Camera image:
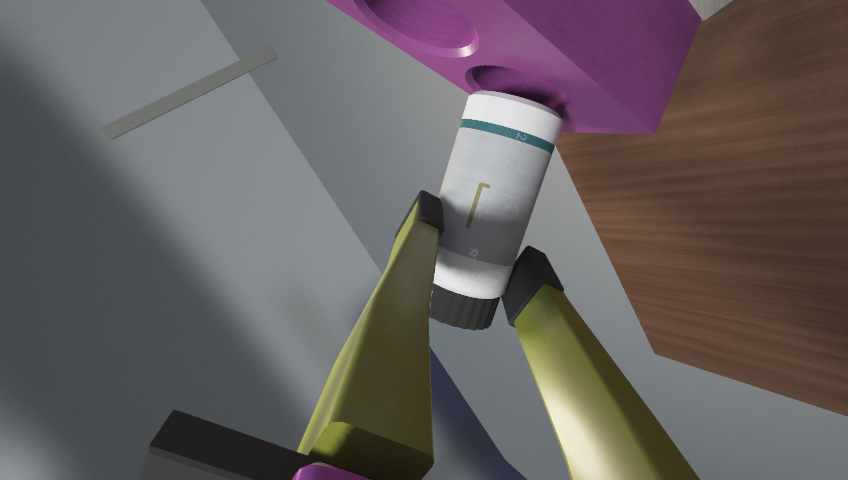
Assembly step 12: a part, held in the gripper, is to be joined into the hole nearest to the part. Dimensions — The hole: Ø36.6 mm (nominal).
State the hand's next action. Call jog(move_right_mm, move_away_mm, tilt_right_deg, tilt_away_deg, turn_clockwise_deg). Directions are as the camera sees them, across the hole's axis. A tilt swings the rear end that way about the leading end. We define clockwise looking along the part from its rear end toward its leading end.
jog(-1.1, -0.5, -4, -8, 0)
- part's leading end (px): (516, 105)
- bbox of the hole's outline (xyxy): [470, 68, 567, 116]
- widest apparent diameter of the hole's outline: 102 px
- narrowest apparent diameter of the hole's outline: 37 px
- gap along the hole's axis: 4 mm
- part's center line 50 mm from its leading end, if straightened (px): (466, 233)
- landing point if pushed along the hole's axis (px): (520, 95)
